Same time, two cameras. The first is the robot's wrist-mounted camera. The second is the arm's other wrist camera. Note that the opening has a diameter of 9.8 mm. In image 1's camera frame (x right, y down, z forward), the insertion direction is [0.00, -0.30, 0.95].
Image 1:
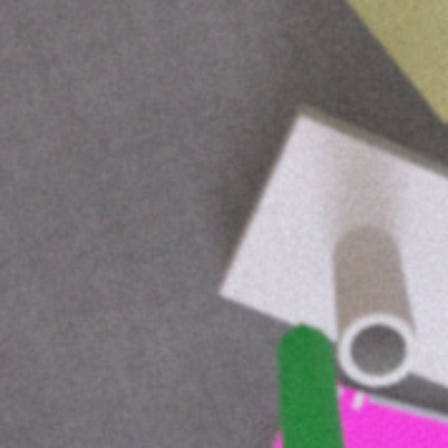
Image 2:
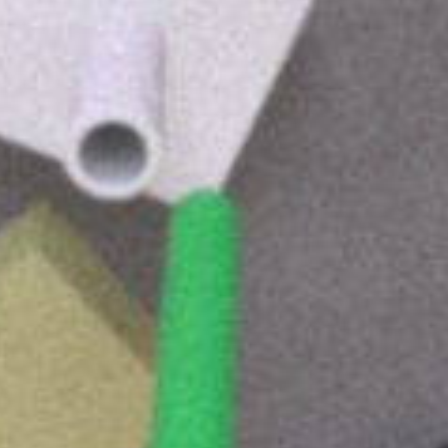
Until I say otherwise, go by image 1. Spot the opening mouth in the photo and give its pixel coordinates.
(378, 350)
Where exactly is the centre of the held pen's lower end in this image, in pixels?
(302, 323)
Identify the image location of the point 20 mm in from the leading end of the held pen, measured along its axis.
(306, 373)
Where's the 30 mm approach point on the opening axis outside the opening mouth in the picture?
(388, 431)
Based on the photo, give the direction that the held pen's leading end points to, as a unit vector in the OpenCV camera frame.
[-0.03, -0.31, 0.95]
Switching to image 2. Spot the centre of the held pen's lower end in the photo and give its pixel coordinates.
(206, 187)
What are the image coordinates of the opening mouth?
(112, 153)
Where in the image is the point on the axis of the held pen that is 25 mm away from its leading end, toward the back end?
(201, 263)
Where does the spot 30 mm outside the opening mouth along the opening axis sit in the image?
(104, 243)
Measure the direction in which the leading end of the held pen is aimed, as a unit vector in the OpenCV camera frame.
[0.03, -0.56, 0.83]
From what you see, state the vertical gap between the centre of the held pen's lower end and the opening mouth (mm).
0.2
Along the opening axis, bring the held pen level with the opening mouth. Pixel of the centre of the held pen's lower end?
(206, 186)
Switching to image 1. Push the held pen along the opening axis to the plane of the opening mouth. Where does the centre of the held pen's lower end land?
(302, 323)
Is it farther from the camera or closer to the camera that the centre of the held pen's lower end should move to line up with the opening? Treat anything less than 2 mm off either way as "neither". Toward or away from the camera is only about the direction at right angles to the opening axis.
farther
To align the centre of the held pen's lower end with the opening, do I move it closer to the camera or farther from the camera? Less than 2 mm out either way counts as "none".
farther
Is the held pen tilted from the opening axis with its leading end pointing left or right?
left
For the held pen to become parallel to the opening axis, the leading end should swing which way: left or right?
right
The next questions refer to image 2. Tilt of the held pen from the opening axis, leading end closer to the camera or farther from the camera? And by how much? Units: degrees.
0 degrees
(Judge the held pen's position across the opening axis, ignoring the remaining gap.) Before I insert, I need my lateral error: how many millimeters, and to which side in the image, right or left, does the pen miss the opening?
13.0 mm, right
